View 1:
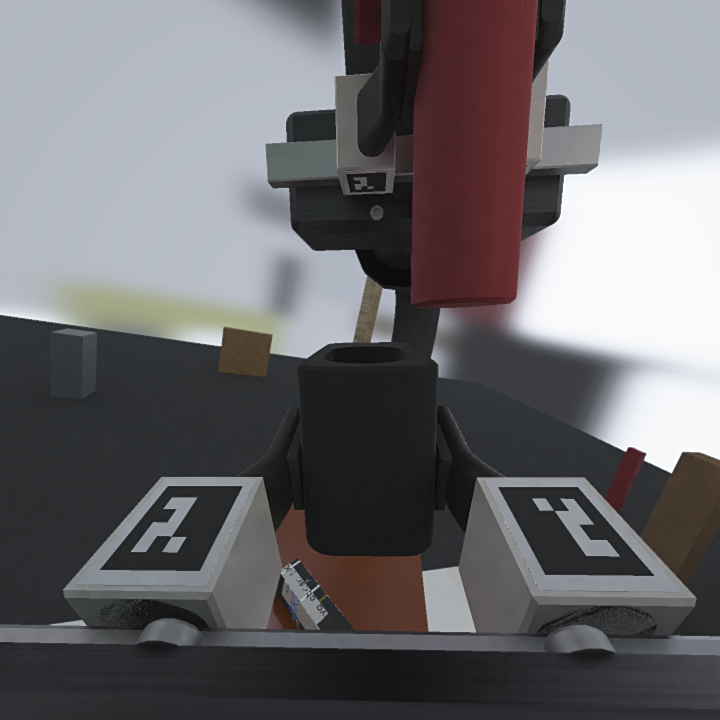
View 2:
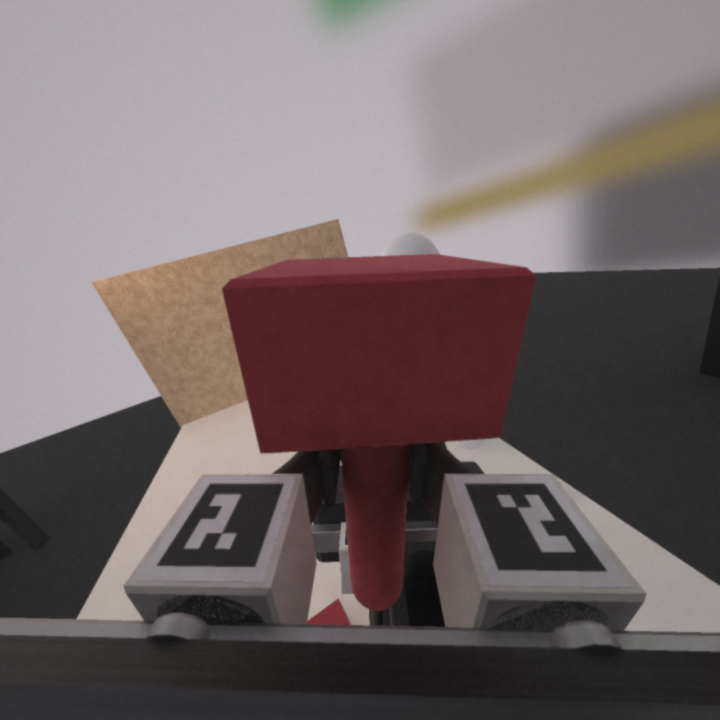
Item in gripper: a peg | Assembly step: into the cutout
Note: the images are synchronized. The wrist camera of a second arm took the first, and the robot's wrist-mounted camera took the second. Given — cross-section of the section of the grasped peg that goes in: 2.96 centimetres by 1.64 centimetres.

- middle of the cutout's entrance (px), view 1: (365, 352)
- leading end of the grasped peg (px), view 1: (455, 305)
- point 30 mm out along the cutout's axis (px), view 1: (364, 227)
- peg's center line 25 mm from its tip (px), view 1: (460, 181)
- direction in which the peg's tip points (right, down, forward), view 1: [0.01, 0.99, 0.15]
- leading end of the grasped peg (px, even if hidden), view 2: (374, 558)
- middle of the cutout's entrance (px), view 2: (435, 601)
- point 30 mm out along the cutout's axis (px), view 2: (443, 543)
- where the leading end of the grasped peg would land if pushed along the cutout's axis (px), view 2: (374, 577)
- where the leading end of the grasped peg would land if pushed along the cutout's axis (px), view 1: (453, 356)
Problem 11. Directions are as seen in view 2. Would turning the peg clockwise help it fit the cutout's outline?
Yes.
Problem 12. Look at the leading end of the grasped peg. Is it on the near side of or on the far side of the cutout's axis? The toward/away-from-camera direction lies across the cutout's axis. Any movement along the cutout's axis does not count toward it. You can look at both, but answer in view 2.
far side
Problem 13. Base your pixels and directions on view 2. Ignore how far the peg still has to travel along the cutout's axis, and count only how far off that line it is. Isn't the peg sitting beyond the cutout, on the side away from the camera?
Yes
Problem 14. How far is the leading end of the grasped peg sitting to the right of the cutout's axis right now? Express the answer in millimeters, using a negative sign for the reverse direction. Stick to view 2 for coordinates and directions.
-20.9
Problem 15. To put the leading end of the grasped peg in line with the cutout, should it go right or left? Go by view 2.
right
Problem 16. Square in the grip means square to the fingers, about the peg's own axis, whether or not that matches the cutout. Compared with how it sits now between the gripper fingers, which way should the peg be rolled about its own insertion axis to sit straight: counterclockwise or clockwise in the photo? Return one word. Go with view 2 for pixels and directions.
clockwise
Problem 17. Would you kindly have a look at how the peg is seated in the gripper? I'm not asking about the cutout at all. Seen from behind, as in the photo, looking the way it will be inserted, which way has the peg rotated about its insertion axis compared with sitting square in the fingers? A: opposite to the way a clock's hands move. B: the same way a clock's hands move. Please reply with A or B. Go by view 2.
A
